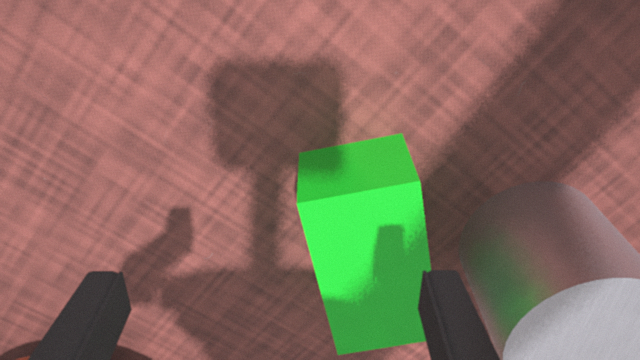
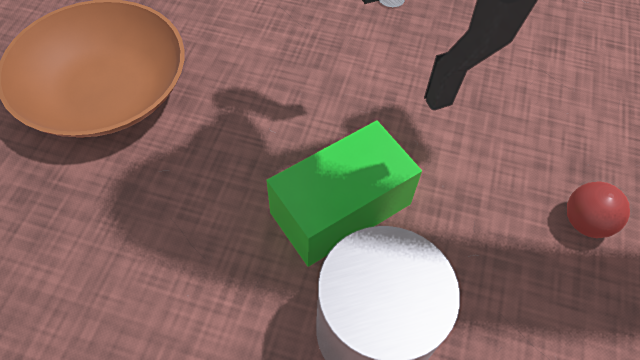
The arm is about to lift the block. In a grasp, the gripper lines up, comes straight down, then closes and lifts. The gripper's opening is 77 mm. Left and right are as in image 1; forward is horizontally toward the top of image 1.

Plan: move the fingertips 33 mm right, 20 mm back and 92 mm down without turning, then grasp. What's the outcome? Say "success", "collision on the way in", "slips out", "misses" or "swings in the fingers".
success

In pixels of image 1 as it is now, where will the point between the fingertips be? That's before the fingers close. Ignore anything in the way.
(363, 181)

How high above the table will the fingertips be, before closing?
10 mm

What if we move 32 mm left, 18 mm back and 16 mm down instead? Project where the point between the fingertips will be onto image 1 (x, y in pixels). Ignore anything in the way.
(175, 300)

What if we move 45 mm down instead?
(282, 200)

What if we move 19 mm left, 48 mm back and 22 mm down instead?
(230, 351)

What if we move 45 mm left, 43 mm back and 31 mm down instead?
(159, 321)

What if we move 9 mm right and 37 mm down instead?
(310, 212)

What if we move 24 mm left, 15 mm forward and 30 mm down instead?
(199, 185)
